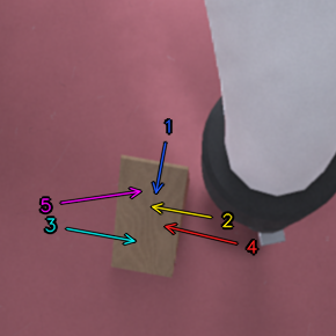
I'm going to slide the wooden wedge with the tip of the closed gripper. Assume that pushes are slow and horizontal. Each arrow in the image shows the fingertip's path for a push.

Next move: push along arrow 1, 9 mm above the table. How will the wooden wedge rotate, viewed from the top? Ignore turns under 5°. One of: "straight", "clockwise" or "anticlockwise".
straight
